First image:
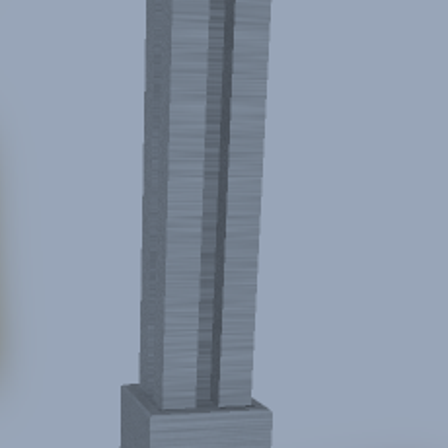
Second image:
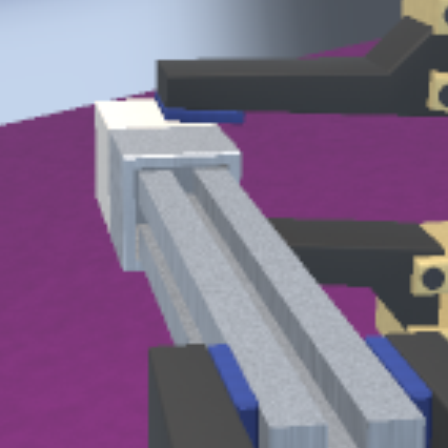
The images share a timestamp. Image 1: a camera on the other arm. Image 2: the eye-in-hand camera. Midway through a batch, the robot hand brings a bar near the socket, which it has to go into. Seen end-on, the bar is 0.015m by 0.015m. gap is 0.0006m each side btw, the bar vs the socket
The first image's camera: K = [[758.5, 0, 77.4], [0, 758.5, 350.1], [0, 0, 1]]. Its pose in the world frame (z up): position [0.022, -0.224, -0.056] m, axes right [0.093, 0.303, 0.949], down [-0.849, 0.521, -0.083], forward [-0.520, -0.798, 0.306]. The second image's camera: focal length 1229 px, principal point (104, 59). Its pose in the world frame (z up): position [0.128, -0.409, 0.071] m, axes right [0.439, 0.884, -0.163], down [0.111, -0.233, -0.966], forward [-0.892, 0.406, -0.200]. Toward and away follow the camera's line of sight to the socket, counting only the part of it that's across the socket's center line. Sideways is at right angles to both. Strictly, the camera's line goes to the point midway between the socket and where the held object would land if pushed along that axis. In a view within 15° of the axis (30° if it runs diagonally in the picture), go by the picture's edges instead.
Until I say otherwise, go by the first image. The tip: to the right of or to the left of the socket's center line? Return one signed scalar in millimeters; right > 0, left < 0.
0
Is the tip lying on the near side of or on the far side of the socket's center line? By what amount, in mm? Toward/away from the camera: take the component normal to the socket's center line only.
0 mm
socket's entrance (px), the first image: (192, 396)
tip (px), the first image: (192, 395)
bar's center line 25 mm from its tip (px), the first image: (197, 248)
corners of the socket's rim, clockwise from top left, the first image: (135, 386), (221, 382), (255, 407), (159, 411)
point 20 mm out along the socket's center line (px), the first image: (196, 279)
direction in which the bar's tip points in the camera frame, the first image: [0.00, 0.98, 0.21]
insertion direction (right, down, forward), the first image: [0.00, 0.98, 0.21]
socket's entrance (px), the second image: (182, 212)
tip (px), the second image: (182, 212)
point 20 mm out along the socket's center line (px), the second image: (203, 249)
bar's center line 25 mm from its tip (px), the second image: (210, 260)
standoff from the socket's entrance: 0 mm
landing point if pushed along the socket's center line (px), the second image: (182, 212)
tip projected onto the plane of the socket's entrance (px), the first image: (192, 396)
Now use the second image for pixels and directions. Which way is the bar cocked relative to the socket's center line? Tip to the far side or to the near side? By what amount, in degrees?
0°
